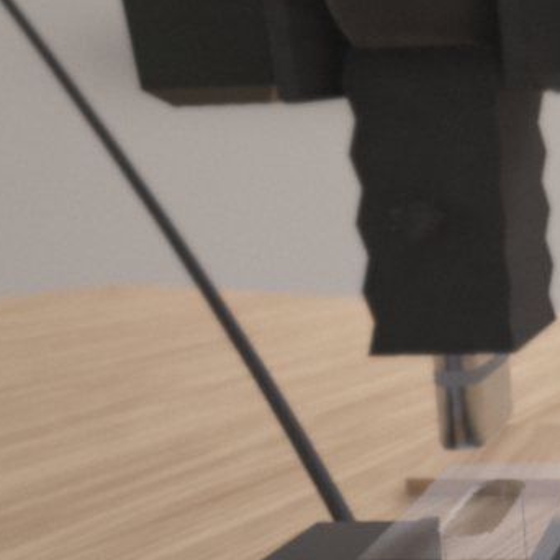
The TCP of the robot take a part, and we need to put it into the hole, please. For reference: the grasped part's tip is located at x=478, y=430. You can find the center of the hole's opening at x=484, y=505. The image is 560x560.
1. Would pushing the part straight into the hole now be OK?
Yes. It's lined up and straight, so push it straight in.
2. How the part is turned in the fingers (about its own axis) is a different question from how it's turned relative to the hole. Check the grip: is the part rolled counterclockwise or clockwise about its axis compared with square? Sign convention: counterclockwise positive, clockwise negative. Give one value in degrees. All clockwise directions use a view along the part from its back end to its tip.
0
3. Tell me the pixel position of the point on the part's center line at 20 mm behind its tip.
x=463, y=236
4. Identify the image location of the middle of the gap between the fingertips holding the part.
x=447, y=94
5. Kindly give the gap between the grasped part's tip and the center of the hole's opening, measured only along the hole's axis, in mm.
8.2 mm
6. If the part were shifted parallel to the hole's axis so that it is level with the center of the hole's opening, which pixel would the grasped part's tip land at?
x=484, y=505
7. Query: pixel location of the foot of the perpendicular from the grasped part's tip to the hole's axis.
x=478, y=430
